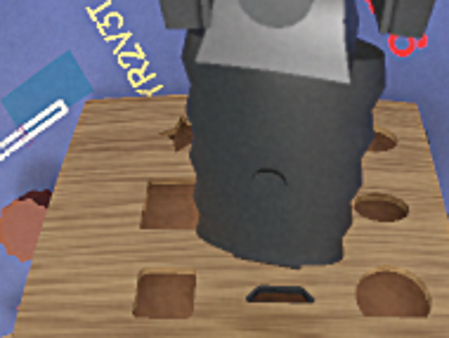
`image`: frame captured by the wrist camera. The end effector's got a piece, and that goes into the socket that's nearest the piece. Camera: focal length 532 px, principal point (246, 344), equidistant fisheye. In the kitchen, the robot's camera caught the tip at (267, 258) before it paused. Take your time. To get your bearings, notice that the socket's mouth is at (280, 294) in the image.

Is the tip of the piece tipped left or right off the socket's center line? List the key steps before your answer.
Tip at (267, 258)
50 mm back along its center line: (283, 45)
If it were straight, that would be at (273, 51)
The difference has a component of 9.7 px right
At about 7.18 px/mm, that's 9.7 / 7.18 = 1.4 mm
Its tail end leans asin(1.4 / 50) = 2° that way, so its tip points left
So: Left
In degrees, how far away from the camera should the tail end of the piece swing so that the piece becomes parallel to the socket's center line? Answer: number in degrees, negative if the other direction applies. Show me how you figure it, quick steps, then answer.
Tip at (267, 258)
50 mm back along its center line: (283, 45)
If it were straight, that would be at (273, 51)
The difference has a component of 7.0 px away from the camera
At about 3.55 px/mm, that's 7.0 / 3.55 = 2.0 mm
Its tail end leans asin(2.0 / 50) = 2° that way, so its tip points toward the camera
So: -2
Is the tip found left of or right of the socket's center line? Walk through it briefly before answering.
Tip at (267, 258), socket at (280, 294)
Gap along the axis ≈ 14.0 mm
Pushed straight in, it lands at (266, 293)
Its miss has a component of 13.8 px left
Scale that way ≈ 4.31 px/mm
Offset = 13.8 / 4.31 = 3.2 mm
So: Left
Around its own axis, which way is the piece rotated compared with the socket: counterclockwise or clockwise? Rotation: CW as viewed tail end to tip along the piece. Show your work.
Across its tip, its midline runs from (236, 252) to (299, 264)
Matched to the socket, that would run from (235, 257) to (299, 259)
So it's rolled about 11° clockwise
So: Clockwise
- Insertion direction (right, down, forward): [0.01, 0.45, 0.89]
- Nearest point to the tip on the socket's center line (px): (283, 258)
